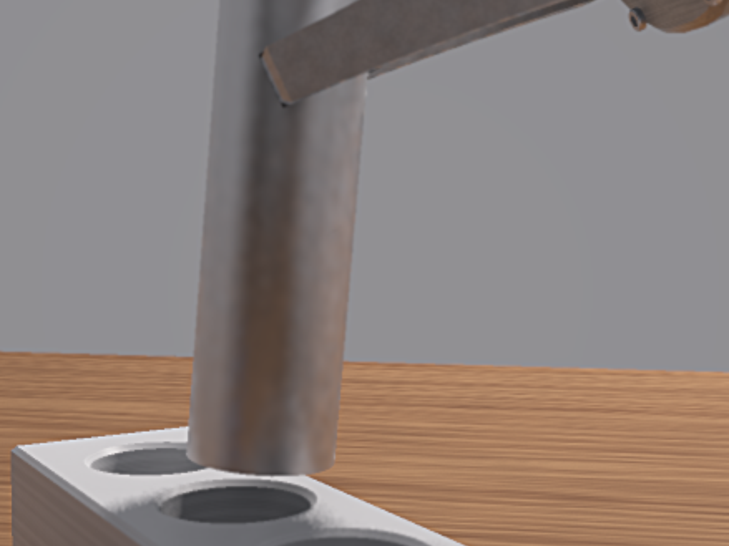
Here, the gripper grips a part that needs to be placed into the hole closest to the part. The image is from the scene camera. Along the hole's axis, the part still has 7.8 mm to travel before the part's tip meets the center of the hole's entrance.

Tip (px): (261, 456)
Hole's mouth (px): (235, 499)
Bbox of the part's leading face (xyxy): [186, 439, 334, 476]
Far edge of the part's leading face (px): (260, 439)
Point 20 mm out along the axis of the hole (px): (235, 394)
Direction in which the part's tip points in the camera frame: [-0.09, 0.99, 0.08]
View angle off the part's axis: 76 deg
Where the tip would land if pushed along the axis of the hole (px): (260, 497)
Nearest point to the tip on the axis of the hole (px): (235, 458)
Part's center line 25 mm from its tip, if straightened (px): (261, 325)
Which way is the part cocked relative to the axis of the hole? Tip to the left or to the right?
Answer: Left
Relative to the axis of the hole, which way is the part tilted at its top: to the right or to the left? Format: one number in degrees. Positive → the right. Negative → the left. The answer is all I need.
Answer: 4
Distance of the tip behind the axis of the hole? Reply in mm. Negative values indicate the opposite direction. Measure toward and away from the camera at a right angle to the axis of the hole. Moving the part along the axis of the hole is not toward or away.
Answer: 1
